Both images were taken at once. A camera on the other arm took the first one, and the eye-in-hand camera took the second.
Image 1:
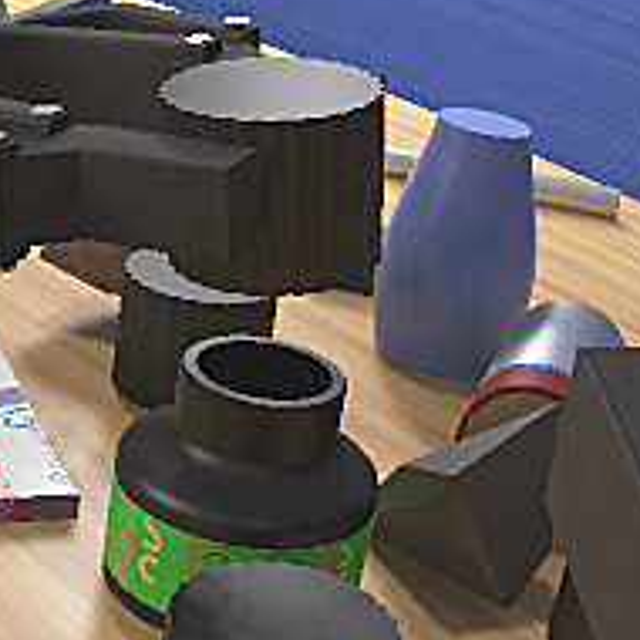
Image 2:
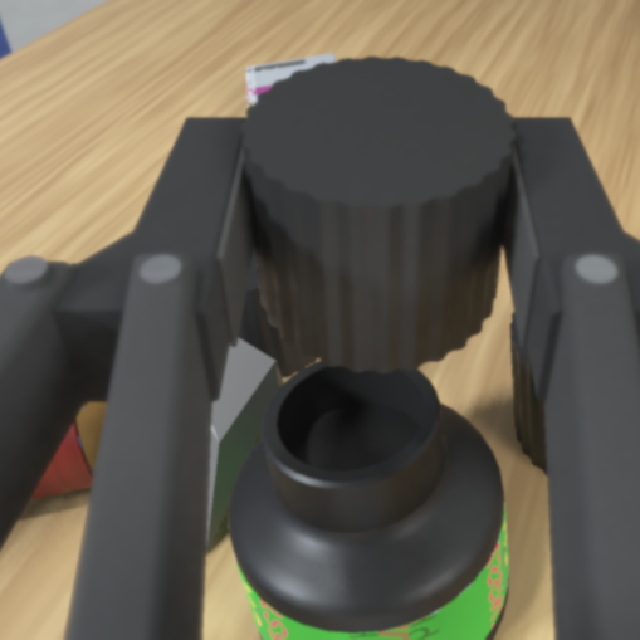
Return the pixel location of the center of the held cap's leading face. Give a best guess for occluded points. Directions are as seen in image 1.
(274, 253)

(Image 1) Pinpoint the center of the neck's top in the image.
(264, 369)

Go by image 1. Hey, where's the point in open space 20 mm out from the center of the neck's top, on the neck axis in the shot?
(280, 270)

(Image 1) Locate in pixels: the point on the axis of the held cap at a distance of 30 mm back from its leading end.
(271, 88)

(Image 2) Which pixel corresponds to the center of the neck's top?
(350, 411)

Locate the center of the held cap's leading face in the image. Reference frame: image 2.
(378, 281)

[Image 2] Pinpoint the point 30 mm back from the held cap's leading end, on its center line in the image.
(378, 124)

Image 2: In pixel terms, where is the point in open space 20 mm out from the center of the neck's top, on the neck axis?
(333, 322)

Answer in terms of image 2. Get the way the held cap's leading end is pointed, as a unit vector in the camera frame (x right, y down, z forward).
[0.00, 0.79, 0.61]

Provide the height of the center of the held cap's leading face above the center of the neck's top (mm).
26.0 mm

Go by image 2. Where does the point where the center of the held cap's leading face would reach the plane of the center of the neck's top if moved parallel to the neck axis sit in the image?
(395, 399)

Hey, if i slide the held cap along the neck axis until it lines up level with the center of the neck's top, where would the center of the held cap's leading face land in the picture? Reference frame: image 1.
(253, 386)

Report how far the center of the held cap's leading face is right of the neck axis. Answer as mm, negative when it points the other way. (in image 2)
8.2

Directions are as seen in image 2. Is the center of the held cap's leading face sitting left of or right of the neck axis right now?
Right

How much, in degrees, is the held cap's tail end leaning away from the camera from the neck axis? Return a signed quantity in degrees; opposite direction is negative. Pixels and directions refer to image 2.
-8

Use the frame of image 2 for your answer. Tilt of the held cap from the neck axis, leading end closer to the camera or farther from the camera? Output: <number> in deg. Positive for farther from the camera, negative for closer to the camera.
8

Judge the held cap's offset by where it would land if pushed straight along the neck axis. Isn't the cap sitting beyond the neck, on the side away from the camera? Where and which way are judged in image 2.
Yes

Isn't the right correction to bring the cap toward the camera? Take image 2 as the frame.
Yes

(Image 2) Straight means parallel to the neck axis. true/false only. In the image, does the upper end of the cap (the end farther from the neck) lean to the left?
false

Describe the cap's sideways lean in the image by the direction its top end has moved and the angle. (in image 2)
Right, 6°

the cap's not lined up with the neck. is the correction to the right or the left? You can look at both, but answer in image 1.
to the right

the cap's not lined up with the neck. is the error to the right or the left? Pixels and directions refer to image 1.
to the left
